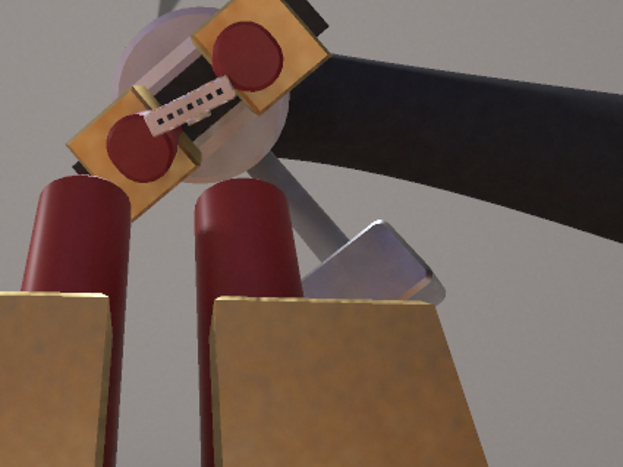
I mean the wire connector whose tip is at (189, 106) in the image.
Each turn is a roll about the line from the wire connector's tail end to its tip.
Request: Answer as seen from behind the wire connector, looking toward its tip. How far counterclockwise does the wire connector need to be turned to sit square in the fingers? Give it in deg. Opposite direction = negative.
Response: -14
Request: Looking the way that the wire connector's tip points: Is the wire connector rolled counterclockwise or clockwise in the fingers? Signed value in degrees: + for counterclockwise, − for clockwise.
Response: 14
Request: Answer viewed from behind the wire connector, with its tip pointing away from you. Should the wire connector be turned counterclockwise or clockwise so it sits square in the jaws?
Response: Clockwise
